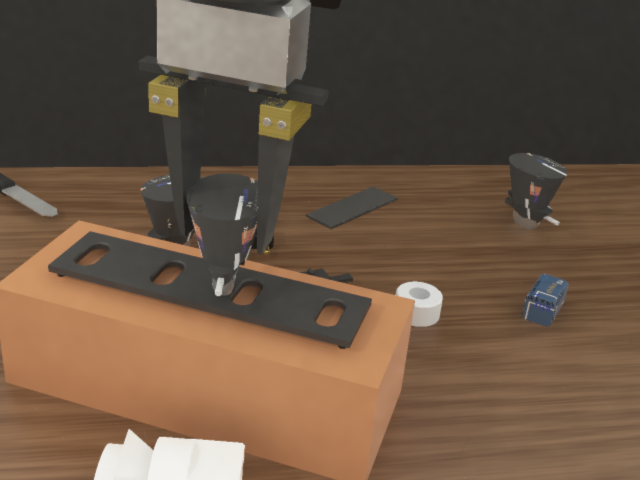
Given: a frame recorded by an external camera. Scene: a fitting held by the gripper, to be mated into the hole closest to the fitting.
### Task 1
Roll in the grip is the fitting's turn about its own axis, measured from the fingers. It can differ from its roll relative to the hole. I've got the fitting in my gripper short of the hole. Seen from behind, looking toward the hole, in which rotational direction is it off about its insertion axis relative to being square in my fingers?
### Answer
Counter-clockwise
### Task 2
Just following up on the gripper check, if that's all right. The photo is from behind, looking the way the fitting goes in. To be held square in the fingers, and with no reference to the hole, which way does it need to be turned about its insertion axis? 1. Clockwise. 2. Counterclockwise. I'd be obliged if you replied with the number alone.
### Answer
1
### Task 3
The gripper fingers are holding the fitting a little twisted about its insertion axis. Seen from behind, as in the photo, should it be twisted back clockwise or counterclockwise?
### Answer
Clockwise
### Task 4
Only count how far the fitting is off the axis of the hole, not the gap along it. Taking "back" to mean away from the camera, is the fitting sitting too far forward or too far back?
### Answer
too far back
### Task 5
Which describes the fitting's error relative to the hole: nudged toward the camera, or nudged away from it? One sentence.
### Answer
It's nudged away from the camera.
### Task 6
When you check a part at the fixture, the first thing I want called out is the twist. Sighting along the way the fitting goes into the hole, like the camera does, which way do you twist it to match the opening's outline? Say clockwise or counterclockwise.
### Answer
clockwise
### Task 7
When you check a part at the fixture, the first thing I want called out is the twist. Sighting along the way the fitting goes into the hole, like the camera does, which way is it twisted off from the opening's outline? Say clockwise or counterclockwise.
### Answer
counterclockwise
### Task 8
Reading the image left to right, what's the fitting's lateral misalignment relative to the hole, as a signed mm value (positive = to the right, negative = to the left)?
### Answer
-14.3 mm
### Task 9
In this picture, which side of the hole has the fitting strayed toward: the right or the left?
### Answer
It has strayed toward the left.
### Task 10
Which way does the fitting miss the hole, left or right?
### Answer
left
